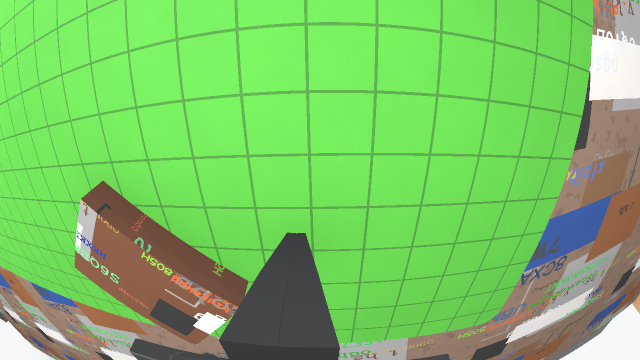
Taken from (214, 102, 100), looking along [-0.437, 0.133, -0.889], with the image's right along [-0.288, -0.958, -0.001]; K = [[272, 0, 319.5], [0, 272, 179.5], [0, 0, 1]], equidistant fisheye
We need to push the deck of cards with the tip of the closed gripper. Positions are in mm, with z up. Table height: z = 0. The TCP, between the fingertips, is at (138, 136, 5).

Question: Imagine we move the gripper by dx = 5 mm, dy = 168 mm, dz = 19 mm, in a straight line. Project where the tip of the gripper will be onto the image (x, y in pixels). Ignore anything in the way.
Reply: (75, 289)

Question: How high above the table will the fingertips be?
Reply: 24 mm

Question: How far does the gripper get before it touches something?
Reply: About 40 mm

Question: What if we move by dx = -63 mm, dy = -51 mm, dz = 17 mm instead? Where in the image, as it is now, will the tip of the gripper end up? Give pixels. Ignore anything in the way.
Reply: (422, 322)
